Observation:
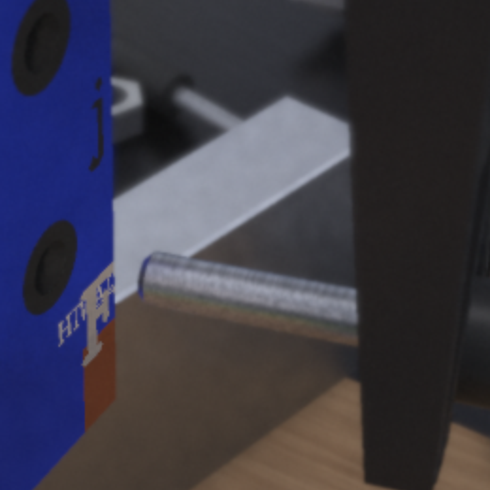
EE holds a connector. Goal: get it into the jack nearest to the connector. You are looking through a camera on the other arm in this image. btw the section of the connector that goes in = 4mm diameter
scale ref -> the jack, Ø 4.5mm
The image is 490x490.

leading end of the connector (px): (143, 276)
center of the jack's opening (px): (50, 267)
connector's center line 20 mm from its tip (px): (422, 330)
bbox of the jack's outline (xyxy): [34, 240, 65, 295]
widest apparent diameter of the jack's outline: 58 px
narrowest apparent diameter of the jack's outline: 26 px
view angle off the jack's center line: 64°
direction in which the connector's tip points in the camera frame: [-0.90, -0.17, 0.41]
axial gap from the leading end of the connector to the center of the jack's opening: 8.4 mm
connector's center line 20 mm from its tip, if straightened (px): (402, 367)
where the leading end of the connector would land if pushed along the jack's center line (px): (47, 242)
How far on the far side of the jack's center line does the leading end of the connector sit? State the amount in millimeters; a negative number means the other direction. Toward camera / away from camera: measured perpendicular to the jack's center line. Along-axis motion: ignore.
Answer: -2.0
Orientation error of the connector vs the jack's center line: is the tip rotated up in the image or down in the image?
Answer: down
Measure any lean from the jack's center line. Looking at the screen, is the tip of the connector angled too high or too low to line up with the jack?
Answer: Too low
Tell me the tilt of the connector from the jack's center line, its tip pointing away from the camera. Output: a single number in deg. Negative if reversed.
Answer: -9
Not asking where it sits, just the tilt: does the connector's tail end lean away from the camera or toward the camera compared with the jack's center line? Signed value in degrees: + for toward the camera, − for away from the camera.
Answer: -9
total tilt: 12°
